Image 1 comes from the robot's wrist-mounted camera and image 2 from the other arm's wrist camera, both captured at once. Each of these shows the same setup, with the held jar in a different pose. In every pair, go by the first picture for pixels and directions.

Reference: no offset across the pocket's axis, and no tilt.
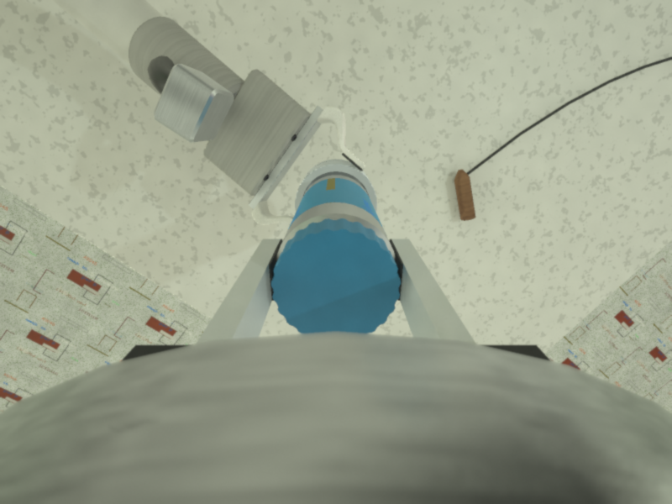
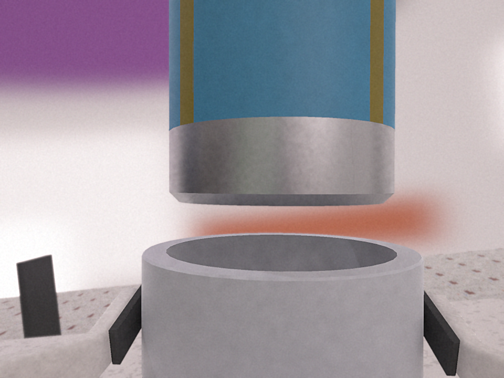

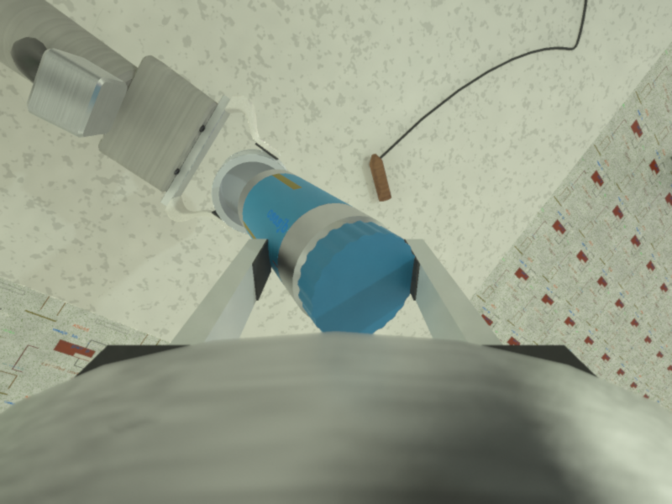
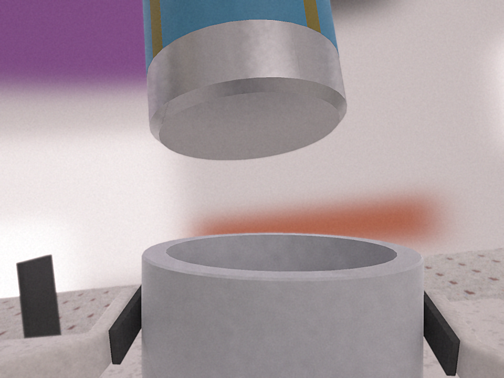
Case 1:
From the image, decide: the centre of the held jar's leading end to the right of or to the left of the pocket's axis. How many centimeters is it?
1.2 cm right
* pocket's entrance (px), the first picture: [255, 196]
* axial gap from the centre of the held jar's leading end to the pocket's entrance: 2.6 cm

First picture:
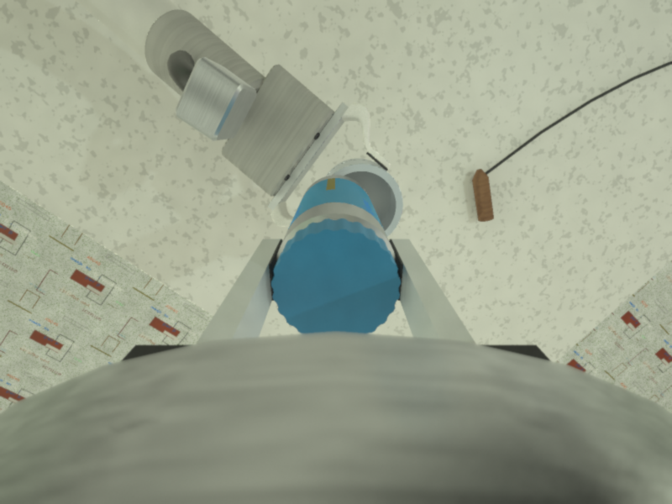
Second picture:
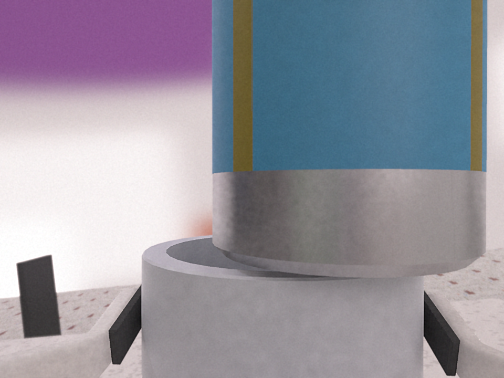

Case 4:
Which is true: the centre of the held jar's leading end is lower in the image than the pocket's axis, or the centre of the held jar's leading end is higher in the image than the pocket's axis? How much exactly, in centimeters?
0.1 cm lower

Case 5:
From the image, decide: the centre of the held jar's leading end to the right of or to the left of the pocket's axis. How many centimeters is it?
1.6 cm left
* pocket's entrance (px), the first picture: [360, 207]
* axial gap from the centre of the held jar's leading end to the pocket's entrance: 0.1 cm
